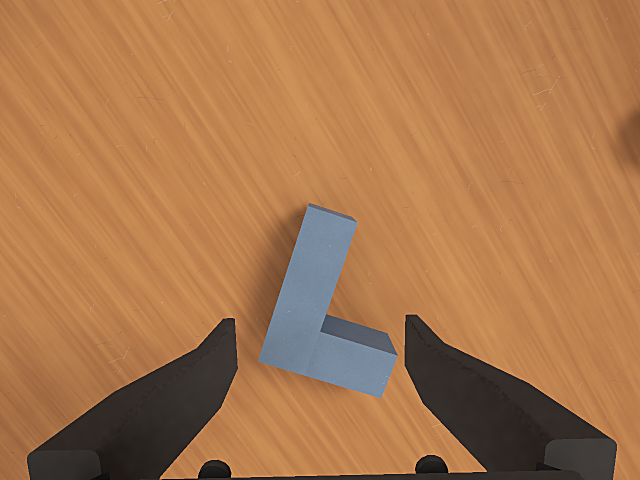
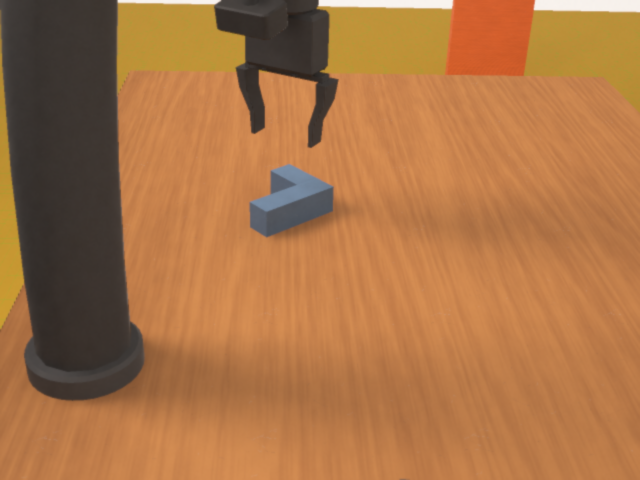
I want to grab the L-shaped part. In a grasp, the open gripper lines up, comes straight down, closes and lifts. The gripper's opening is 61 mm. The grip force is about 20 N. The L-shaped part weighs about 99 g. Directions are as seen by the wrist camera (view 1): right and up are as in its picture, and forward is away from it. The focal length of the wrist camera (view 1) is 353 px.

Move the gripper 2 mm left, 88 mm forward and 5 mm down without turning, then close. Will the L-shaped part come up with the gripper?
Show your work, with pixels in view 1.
Open fingertips: [267, 309] and [366, 307]
Their height above the table: 6 mm
Way in: clear.
The fingers overlap it by 23 mm from their tips.
Width at the pads: 43 mm
Once gripped, the pads press on it about 15° from head-on.
Weight: about 99 g
Center of mass: [321, 309], 10 mm horizontally from the middle of where it's gripped
The pads can hold that.
Answer: Yes.

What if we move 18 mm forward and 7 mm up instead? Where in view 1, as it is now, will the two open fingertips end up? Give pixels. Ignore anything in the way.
[246, 313] and [394, 310]

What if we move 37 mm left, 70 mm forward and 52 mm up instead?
[200, 214] and [309, 212]
